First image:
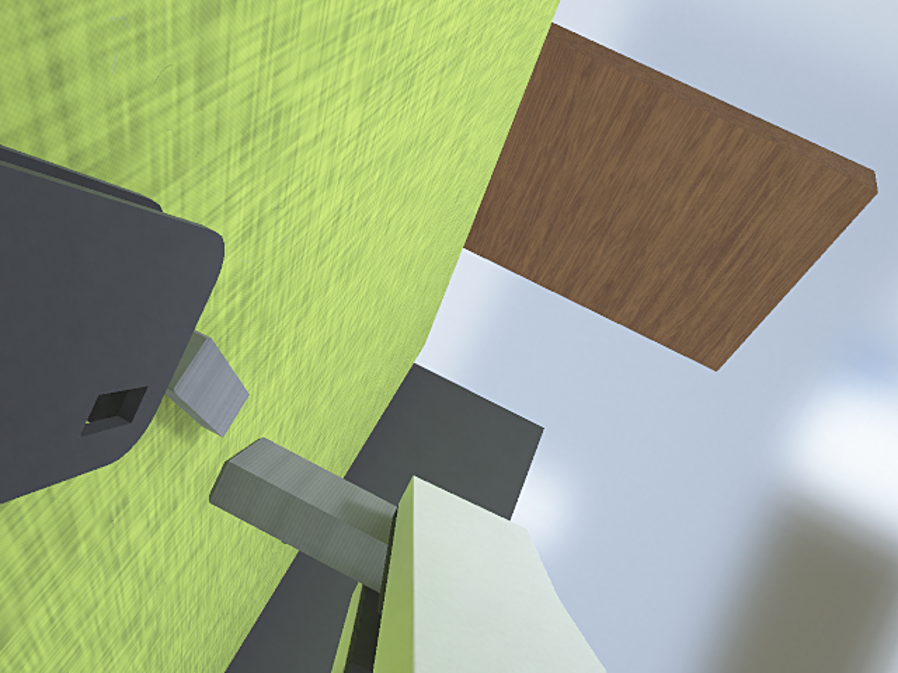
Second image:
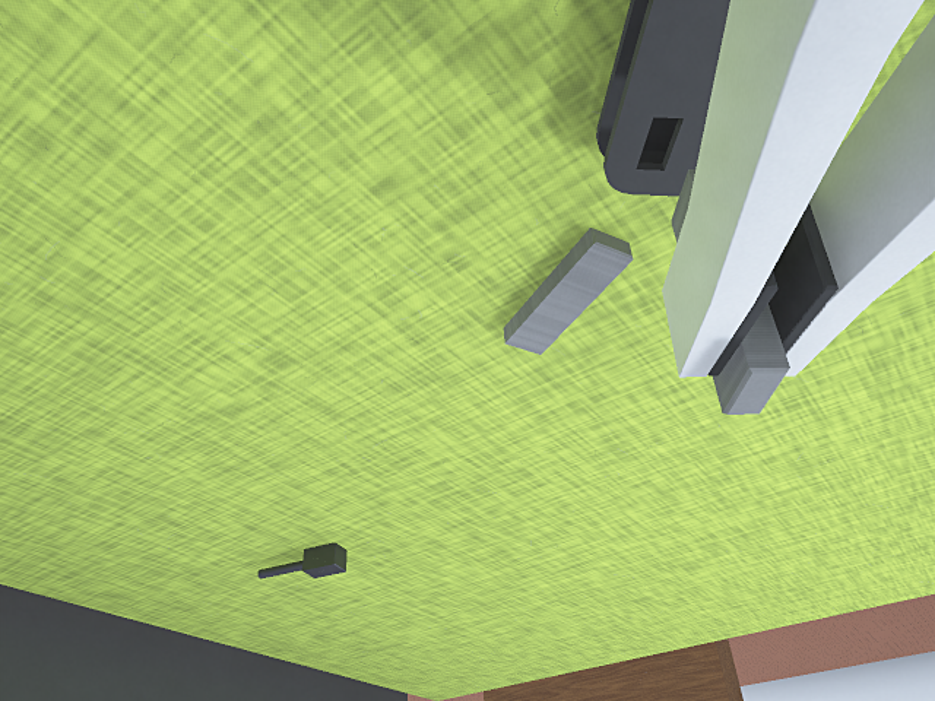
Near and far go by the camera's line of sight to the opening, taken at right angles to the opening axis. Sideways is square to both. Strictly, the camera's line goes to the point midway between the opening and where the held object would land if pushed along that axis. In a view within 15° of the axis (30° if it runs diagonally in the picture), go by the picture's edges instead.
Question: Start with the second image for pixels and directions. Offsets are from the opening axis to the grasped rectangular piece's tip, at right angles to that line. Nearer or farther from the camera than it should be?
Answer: nearer
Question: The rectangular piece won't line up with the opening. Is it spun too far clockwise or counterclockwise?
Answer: It's spun 3.7° too far counterclockwise.
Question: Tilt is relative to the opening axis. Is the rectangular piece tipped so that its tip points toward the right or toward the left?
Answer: Its tip points toward the right.
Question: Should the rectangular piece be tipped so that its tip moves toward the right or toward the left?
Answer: Its tip should move toward the left.
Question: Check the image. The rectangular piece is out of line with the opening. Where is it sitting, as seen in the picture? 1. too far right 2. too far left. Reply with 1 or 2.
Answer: 1
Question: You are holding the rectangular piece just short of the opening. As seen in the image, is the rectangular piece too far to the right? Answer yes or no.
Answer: Yes
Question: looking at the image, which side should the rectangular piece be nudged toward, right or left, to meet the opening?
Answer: left
